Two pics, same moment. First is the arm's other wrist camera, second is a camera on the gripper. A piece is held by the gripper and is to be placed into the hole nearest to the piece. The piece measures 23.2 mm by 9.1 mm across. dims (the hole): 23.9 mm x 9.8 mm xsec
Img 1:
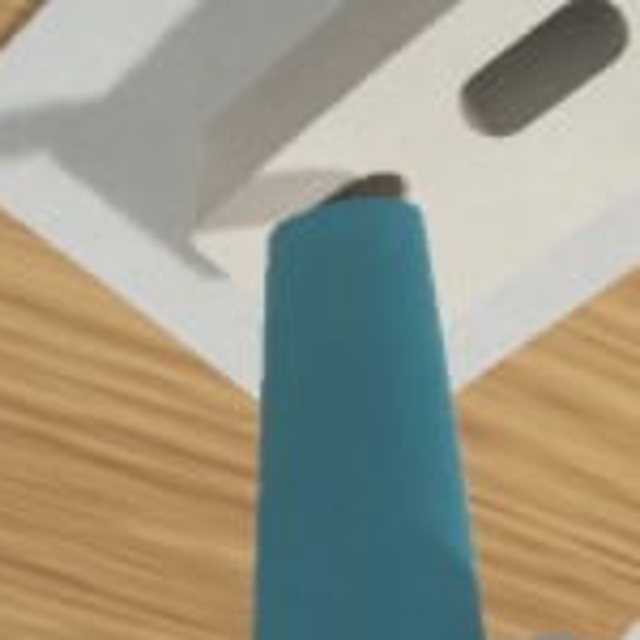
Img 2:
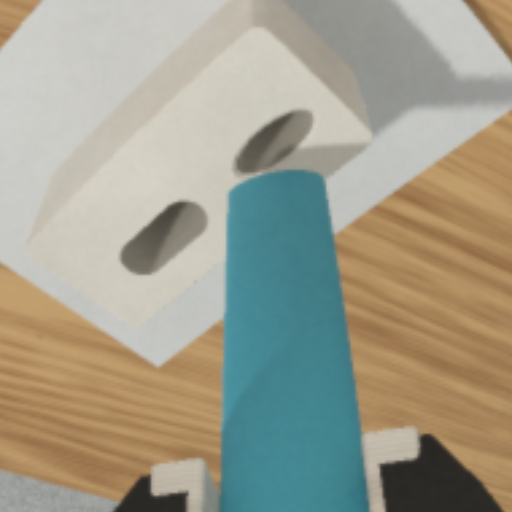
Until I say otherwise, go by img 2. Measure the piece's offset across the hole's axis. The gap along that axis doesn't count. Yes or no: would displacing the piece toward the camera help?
Yes

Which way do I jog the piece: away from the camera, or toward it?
toward

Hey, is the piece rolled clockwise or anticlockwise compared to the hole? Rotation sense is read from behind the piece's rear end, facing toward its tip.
Clockwise

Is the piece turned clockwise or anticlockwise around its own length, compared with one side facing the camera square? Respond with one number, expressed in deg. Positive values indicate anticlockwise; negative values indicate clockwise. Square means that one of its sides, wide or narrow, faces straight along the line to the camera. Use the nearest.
8.5

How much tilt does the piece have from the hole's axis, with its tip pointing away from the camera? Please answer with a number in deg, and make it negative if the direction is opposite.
0.0
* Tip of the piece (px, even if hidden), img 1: (344, 223)
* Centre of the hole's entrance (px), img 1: (342, 225)
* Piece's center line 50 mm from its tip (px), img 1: (356, 438)
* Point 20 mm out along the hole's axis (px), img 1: (346, 294)
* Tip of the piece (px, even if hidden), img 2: (275, 185)
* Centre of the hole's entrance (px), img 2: (274, 144)
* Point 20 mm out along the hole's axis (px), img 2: (277, 186)
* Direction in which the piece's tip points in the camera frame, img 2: [0.00, -0.77, 0.63]
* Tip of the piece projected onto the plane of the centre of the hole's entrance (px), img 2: (274, 165)
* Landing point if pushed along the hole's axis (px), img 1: (342, 192)
